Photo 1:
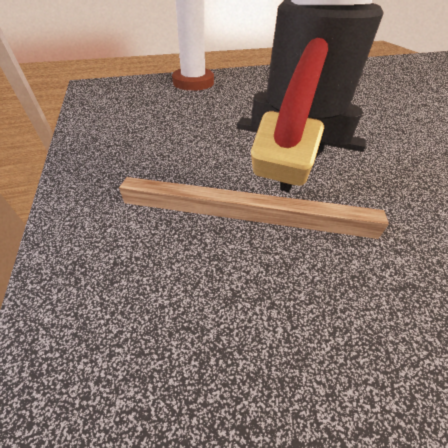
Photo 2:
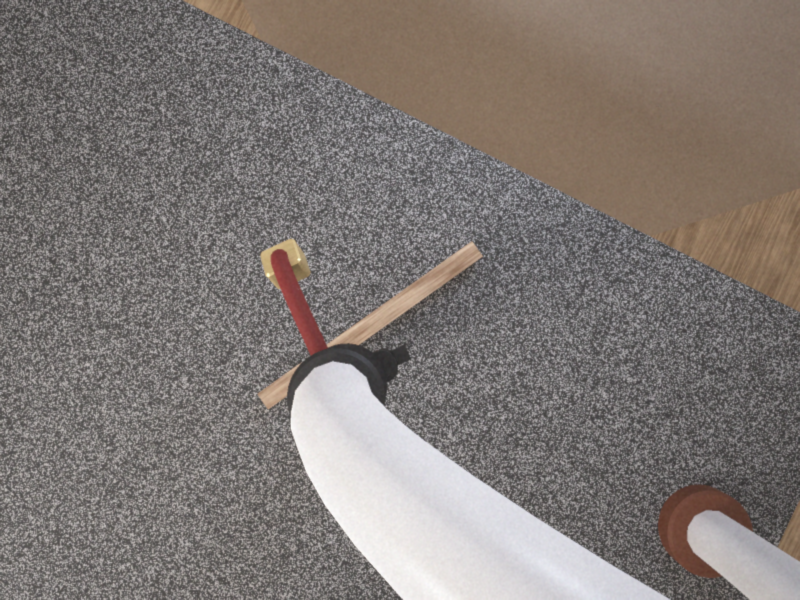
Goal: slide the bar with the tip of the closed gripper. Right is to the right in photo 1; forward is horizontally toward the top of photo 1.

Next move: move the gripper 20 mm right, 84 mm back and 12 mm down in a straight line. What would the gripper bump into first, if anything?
The bar
